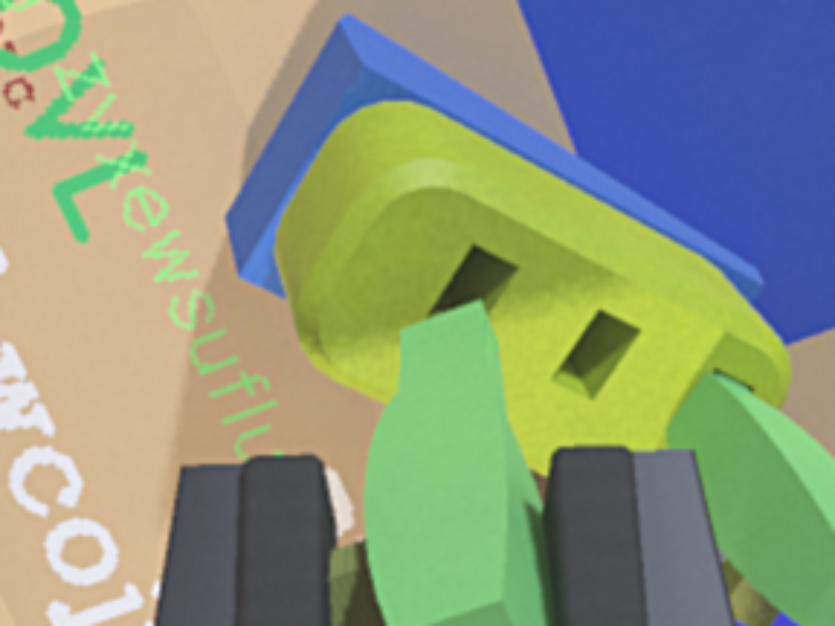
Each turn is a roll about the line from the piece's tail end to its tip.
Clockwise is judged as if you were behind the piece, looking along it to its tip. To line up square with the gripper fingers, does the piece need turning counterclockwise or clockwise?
clockwise
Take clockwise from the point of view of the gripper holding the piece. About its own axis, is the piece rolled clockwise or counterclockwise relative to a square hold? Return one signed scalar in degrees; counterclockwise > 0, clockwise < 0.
20.2
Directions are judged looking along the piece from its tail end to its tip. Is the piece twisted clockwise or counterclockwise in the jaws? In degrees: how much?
20.2° counterclockwise
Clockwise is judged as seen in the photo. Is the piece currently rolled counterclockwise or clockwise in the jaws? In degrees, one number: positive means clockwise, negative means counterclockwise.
-20.2
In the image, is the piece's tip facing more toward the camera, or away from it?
away
